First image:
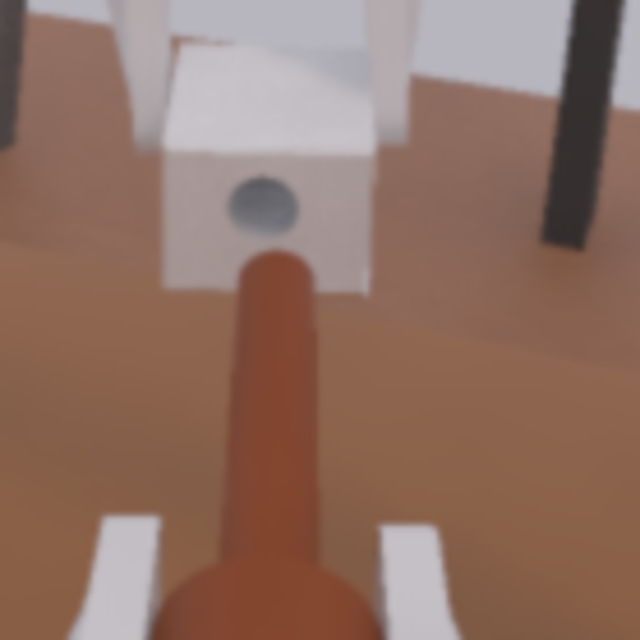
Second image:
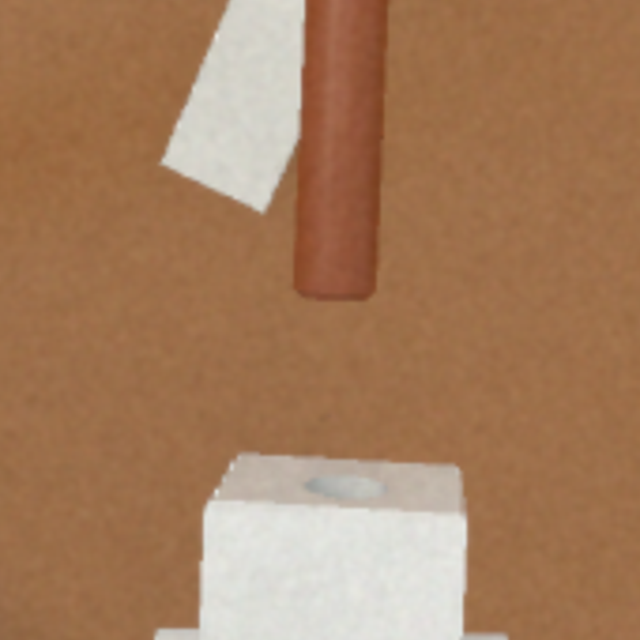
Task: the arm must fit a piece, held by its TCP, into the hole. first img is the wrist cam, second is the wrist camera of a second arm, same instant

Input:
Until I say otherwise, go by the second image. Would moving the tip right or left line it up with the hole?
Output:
Right

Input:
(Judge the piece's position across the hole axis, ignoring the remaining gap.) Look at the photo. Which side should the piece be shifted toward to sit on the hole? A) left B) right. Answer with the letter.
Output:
B

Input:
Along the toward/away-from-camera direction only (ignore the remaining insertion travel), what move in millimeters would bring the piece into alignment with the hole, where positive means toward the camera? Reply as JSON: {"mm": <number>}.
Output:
{"mm": -2.7}

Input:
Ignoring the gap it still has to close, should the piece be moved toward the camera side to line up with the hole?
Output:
No
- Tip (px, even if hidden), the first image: (276, 278)
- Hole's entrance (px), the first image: (263, 208)
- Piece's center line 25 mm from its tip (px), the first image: (273, 411)
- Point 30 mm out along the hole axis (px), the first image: (257, 340)
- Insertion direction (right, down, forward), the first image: [0.03, -0.35, 0.94]
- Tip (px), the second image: (334, 297)
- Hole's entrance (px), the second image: (345, 487)
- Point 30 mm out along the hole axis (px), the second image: (357, 218)
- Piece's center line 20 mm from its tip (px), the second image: (341, 115)
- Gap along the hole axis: 21.4 mm
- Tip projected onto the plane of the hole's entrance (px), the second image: (326, 492)
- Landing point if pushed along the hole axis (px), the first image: (279, 190)

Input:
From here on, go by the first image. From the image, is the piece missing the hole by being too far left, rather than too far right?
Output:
No

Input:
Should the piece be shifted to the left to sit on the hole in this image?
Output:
Yes
